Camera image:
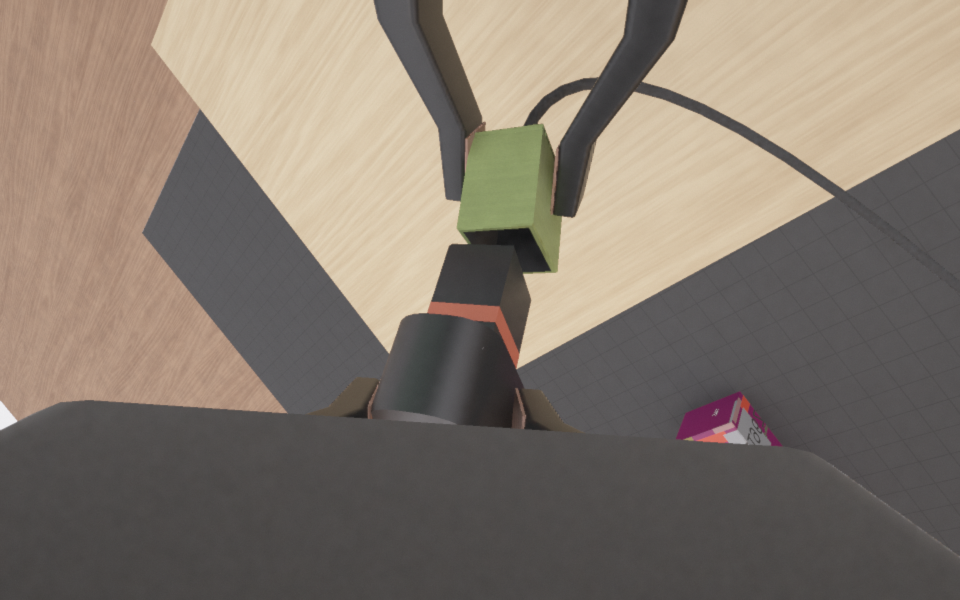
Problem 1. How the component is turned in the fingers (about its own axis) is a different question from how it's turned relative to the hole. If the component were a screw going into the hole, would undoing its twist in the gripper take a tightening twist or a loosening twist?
It would take a tightening twist of 19 degrees.
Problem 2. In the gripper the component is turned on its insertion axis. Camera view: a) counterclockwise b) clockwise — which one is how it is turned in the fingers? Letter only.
a
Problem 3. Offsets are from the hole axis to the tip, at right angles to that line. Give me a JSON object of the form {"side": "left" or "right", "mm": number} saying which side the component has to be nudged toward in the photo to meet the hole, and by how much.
{"side": "right", "mm": 3.7}
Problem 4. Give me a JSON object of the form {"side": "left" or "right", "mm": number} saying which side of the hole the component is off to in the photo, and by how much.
{"side": "left", "mm": 3.7}
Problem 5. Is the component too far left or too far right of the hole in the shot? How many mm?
Left, 3.7 mm
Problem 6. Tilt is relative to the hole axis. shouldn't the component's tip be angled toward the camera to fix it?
yes
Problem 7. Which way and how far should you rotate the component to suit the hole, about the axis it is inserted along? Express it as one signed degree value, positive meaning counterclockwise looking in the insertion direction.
+4°
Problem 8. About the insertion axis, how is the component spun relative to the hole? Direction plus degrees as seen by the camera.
CW 4°
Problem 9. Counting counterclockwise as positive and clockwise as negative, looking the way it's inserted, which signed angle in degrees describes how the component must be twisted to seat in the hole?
4°
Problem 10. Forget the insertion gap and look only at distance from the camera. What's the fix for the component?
Move it toward the camera.
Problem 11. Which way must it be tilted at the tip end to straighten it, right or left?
left
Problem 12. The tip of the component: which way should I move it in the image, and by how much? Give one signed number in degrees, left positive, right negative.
6°
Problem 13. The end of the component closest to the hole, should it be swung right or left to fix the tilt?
It should be swung left.
